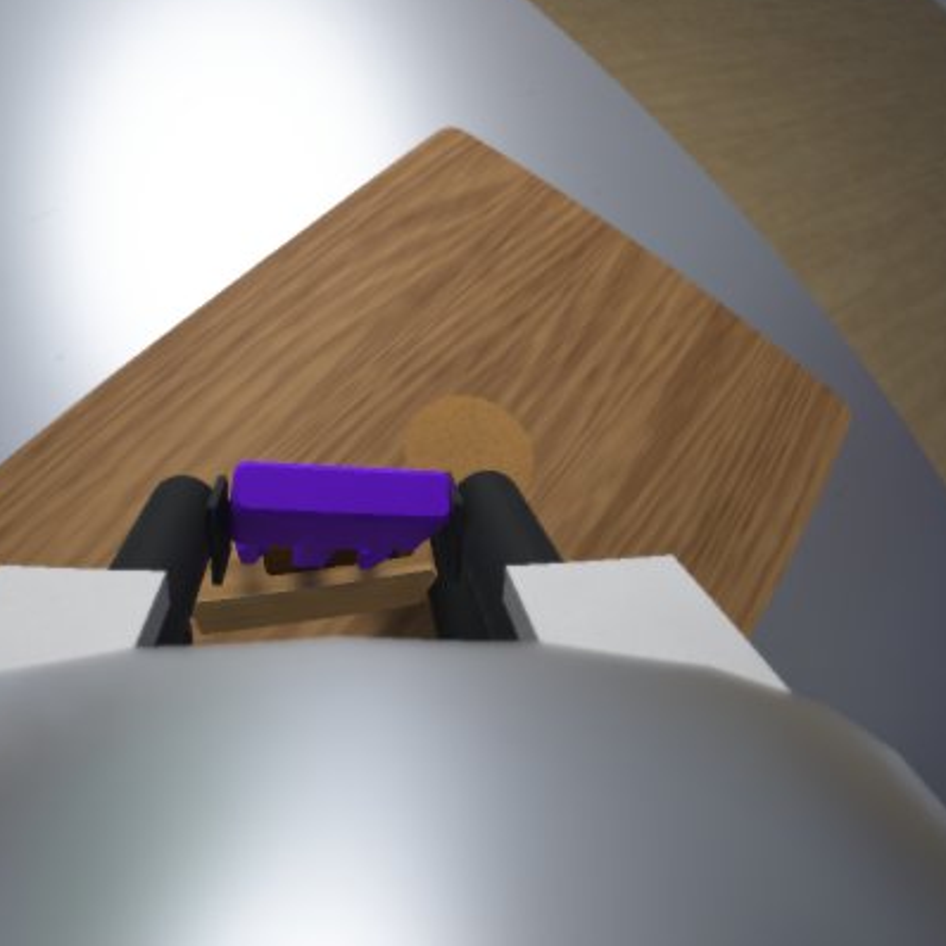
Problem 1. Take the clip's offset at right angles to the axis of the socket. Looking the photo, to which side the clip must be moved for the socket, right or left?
Right
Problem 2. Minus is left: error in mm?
-6 mm
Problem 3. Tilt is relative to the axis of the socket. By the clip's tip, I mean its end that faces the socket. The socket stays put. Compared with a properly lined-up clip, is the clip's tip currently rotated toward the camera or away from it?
The tip is rotated 4° away from the camera.
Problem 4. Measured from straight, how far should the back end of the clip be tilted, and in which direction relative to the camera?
4°, away from the camera
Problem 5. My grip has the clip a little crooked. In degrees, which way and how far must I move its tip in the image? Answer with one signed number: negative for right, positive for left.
-6°
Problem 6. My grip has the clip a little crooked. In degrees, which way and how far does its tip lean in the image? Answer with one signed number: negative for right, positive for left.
6°
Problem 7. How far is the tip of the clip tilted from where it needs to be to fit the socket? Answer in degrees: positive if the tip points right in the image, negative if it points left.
-6°
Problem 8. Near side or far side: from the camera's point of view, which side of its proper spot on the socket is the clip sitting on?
Near side
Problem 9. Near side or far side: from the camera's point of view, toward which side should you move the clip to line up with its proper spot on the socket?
Far side
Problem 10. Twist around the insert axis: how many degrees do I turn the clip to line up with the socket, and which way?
9°, counterclockwise
